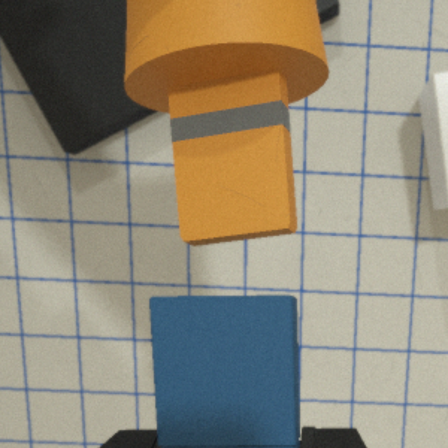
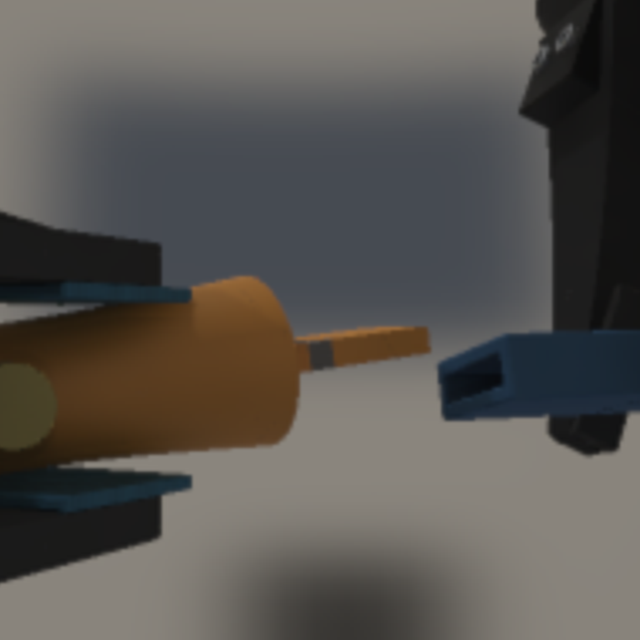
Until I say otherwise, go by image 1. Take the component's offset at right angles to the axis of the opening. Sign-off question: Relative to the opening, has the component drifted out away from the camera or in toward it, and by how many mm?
In toward the camera, 6.6 mm
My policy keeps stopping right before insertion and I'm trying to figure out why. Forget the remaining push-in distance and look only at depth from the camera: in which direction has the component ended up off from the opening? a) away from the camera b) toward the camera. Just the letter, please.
b
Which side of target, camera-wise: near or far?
Near.
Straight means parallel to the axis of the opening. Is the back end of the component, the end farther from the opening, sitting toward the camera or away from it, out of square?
Away from it
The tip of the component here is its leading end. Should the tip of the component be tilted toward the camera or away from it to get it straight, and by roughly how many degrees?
Away from the camera, 7°
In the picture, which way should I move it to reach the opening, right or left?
left
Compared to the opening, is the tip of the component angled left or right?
Right.
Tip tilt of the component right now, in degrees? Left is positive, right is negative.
-2°
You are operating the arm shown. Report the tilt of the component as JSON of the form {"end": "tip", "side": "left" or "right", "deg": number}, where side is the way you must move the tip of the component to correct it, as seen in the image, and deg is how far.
{"end": "tip", "side": "left", "deg": 2}
